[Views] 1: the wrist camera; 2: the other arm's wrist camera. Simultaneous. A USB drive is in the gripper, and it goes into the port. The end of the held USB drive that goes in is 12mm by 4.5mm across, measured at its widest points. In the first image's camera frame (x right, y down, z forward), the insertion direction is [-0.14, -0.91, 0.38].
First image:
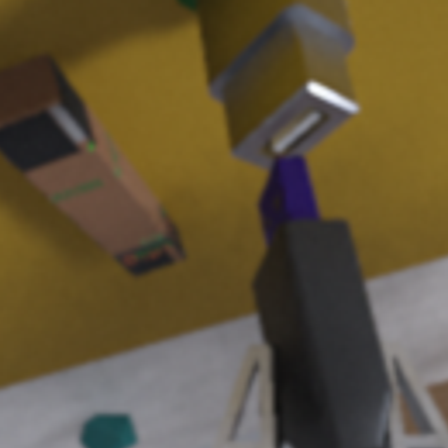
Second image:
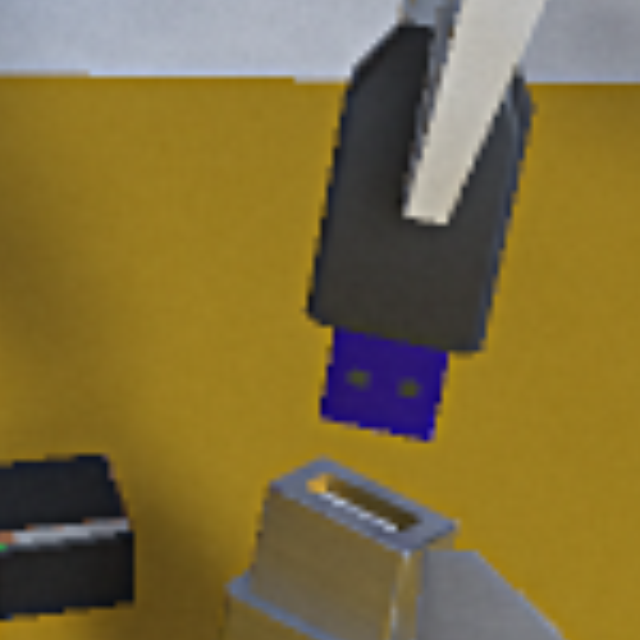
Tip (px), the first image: (279, 180)
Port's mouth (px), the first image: (293, 134)
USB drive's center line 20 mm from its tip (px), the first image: (308, 302)
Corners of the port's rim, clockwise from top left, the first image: (255, 152), (309, 105), (332, 116), (278, 161)
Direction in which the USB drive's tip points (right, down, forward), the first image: [-0.19, -0.92, 0.35]
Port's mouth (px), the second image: (363, 502)
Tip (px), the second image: (376, 421)
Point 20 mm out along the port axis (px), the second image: (401, 330)
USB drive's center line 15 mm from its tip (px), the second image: (402, 294)
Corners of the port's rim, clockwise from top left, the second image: (303, 485), (329, 472), (423, 519), (399, 533)
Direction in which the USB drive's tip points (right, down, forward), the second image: [-0.18, 0.88, 0.44]
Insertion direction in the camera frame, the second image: [-0.20, 0.90, 0.39]
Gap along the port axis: 7.9 mm
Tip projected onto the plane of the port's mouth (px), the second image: (362, 487)
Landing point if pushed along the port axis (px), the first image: (271, 136)

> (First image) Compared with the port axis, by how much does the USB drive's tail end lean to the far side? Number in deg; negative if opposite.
2

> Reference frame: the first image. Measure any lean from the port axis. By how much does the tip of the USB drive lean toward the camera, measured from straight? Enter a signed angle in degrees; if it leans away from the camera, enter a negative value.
2°

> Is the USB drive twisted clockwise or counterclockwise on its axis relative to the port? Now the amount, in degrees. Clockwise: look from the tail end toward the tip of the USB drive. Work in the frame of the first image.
Counterclockwise, 27°

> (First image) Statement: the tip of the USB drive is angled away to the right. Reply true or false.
false

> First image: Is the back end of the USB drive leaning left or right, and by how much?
Right, 2°

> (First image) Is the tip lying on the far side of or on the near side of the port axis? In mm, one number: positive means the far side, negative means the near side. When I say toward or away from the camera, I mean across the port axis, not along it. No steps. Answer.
-0.7

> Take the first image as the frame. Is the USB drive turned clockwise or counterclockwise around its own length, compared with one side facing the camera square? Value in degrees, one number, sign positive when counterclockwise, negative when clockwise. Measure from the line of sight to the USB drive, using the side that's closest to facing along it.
-22

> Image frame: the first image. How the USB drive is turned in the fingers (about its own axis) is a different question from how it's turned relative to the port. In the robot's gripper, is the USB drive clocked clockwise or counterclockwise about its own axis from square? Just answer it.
Clockwise

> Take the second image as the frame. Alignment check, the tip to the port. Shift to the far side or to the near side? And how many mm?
Near side, 3.2 mm

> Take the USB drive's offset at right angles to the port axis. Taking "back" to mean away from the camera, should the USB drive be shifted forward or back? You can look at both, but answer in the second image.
forward
